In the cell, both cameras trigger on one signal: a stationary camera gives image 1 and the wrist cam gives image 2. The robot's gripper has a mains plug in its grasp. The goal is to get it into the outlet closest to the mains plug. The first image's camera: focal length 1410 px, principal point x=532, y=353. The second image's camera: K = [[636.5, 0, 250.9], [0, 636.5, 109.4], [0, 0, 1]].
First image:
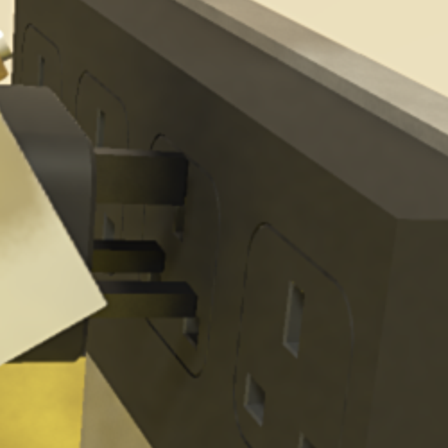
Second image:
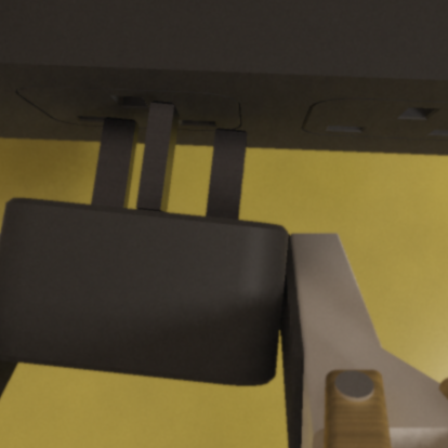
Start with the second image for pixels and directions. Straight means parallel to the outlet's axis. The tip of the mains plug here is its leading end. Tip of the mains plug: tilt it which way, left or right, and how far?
3° to the left

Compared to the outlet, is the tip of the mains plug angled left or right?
Right.

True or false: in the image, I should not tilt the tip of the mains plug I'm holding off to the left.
False

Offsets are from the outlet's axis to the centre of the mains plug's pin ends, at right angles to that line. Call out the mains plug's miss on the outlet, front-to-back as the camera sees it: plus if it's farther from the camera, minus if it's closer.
-9 mm

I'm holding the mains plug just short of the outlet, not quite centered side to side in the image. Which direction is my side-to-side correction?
Leftward.

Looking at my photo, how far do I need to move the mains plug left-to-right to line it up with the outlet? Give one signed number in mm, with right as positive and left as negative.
-6 mm
